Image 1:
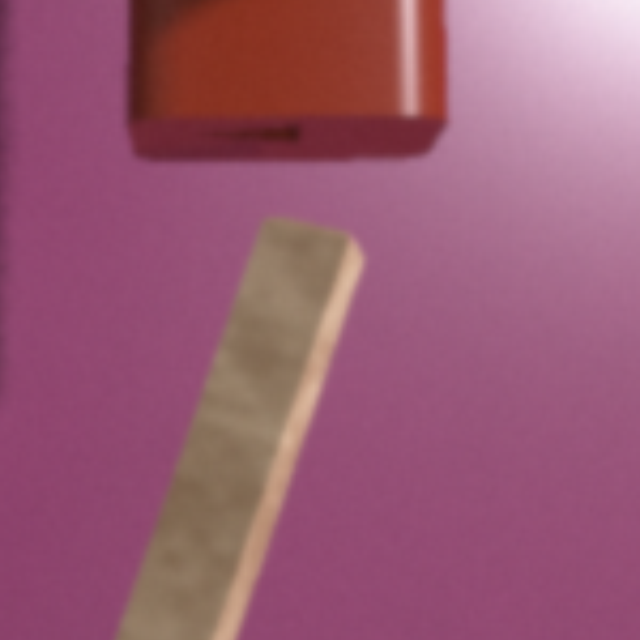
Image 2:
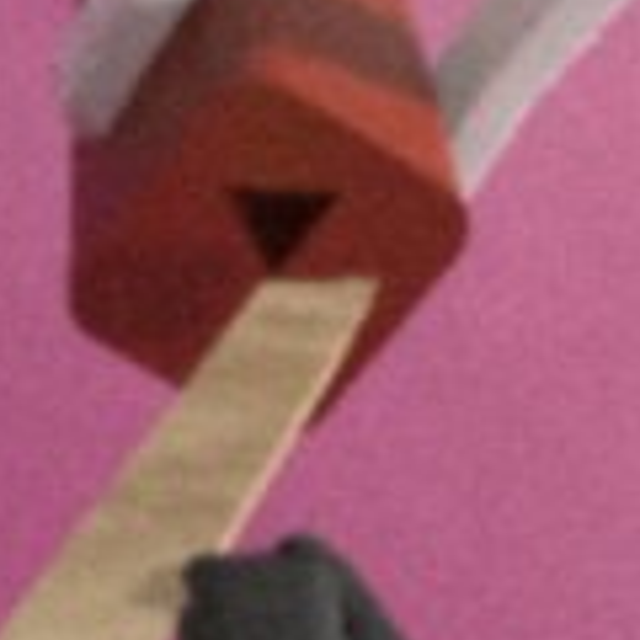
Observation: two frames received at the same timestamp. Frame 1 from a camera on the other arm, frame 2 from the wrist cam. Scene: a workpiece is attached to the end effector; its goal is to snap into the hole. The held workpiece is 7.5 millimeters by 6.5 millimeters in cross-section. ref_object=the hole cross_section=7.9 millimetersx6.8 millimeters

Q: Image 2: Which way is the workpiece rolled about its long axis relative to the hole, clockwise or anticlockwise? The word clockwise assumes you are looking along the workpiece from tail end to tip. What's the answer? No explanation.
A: Anticlockwise
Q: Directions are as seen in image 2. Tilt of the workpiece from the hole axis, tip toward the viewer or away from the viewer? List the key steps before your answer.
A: Tip at (325,312)
30 mm back along its center line: (216,480)
If it were straight, that would be at (366,592)
The difference has a component of 112.1 px toward the viewer
At about 15.38 px/mm, that's 112.1 / 15.38 = 7.3 mm
Its tail end leans asin(7.3 / 30) = 14° that way, so its tip points away from the viewer
So: Away
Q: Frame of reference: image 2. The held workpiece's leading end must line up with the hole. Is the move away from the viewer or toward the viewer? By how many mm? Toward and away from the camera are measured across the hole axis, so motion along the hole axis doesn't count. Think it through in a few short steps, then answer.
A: Image 2: tip at (325,312), hole at (278,220)
Image 1: tip at (328,232), hole at (264,134)
Let g be the gap along the axis, d the offset away from image 2's camera, and s the offset to the right in image 2
s ≈ 2.1 mm
In image 2 it looks 6.1 mm out along the axis: 0.47 g + 0.88 d - 0.01 s = 6.1
In image 1 it looks 6.3 mm out along the axis: 0.99 g + 0.1 d - 0.09 s = 6.3
Solving: g = 6.2 mm, d = 3.7 mm
So: 3.7 mm toward
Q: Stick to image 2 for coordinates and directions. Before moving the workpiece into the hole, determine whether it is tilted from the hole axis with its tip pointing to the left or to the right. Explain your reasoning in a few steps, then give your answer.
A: Tip at (325,312)
30 mm back along its center line: (216,480)
If it were straight, that would be at (366,592)
The difference has a component of 133.8 px to the left
At about 18.97 px/mm, that's 133.8 / 18.97 = 7.1 mm
Its tail end leans asin(7.1 / 30) = 14° that way, so its tip points to the right
So: Right
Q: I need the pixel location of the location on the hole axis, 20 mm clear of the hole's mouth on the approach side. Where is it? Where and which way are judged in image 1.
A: (266,453)
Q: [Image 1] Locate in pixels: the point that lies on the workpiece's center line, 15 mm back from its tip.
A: (250,459)
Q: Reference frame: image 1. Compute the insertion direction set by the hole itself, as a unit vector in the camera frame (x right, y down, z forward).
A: [-0.02, -0.97, 0.24]
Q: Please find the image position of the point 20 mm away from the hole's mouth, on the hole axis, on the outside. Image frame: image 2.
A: (299,382)
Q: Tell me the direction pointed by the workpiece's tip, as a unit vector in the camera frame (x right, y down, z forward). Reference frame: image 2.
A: [0.30, -0.17, 0.94]
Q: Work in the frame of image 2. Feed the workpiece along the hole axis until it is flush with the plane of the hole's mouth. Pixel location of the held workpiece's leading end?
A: (317,264)
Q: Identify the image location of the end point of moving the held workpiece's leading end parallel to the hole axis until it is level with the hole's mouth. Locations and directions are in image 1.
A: (326,136)
